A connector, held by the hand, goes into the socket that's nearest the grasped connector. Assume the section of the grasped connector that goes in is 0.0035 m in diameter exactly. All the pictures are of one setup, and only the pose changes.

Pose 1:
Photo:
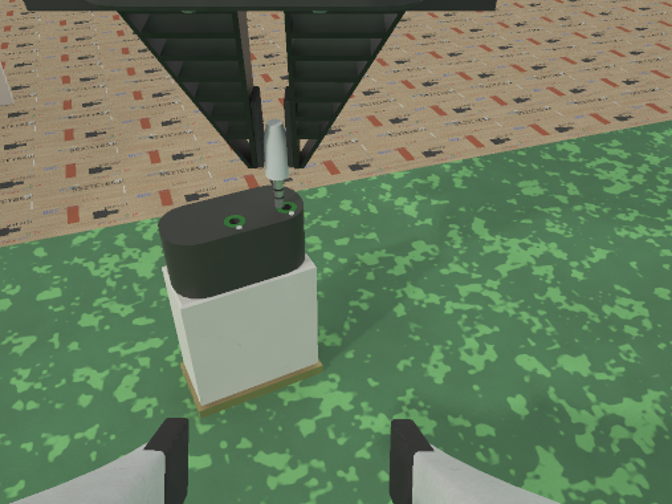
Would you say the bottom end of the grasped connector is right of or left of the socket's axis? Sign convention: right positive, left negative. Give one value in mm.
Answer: -2.6
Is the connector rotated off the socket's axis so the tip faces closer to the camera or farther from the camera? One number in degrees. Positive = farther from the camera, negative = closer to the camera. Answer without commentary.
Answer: 0.0
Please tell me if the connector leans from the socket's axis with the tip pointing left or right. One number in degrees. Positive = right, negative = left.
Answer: 0.0
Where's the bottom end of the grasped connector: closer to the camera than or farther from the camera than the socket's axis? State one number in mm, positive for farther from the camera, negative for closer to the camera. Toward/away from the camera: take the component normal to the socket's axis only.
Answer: 0.4
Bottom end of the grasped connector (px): (279, 206)

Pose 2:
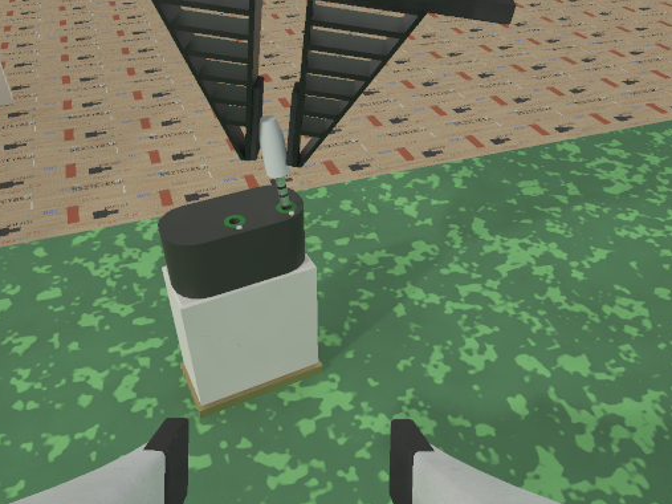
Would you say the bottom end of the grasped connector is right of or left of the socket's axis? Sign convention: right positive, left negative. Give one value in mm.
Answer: -0.3
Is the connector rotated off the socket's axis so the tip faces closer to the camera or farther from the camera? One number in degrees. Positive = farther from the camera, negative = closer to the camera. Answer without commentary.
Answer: -1.3
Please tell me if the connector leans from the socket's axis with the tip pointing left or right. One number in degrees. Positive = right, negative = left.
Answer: 7.5
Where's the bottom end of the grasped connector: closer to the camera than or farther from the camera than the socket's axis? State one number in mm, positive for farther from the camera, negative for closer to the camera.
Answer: -2.9
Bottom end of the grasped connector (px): (285, 204)
